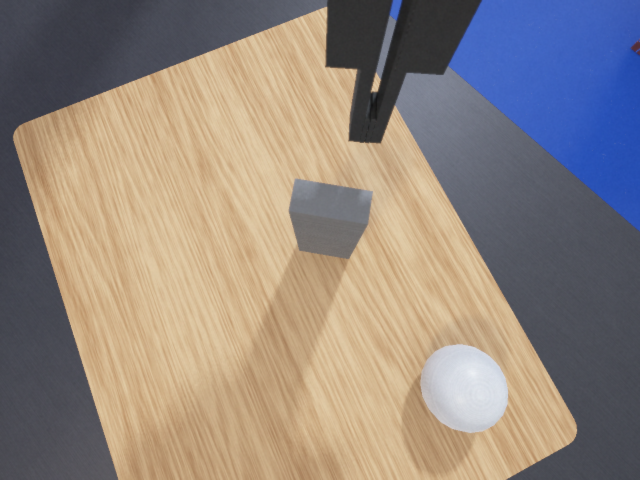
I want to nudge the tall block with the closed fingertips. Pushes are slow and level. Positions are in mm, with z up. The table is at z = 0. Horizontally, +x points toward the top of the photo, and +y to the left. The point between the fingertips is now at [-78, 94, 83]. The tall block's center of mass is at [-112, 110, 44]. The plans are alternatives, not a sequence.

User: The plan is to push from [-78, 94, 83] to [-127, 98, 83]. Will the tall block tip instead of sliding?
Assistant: Yes

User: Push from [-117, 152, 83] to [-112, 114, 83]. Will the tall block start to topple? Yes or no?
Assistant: Yes
